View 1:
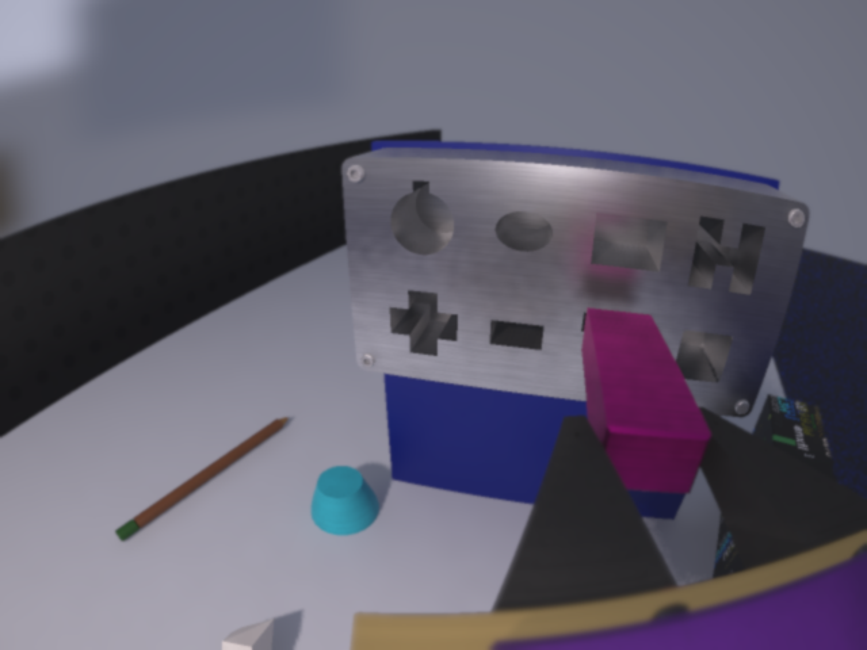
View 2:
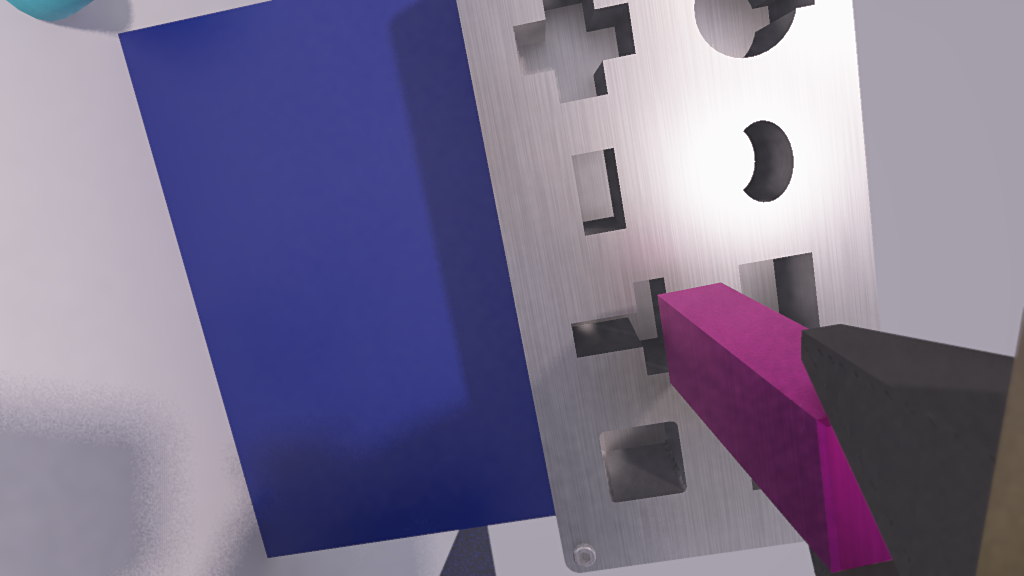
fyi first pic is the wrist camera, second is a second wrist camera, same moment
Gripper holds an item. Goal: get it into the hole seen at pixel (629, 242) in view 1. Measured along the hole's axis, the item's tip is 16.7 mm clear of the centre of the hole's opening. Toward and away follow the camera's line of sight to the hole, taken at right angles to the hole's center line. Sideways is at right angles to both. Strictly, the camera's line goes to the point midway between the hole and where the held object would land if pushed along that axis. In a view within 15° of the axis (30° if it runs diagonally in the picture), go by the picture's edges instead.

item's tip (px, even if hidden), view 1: [615, 331]
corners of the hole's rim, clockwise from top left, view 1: [596, 212], [667, 221], [659, 272], [590, 263]
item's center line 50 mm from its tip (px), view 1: [639, 413]
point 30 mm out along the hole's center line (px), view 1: [641, 274]
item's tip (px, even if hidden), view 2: [694, 332]
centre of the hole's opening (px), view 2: [780, 306]
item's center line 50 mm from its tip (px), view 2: [807, 425]
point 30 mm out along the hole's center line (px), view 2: [833, 341]
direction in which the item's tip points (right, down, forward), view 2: [-0.06, -0.19, 0.98]
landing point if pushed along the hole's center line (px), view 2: [678, 313]
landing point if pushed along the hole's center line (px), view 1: [611, 309]

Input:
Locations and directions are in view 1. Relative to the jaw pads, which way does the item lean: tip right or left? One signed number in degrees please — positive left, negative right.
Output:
-15

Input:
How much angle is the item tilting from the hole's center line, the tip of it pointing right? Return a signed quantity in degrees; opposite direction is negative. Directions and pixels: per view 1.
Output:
-3

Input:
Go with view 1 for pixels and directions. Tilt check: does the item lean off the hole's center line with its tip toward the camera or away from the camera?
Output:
away

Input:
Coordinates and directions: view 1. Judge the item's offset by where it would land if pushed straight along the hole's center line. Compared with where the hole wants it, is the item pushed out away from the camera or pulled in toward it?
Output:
Pushed out

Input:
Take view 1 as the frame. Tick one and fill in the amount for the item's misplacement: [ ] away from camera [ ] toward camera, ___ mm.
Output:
Away from camera, 21.3 mm

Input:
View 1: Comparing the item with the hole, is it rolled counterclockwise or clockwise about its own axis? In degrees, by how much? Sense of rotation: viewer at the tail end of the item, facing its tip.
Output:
0°
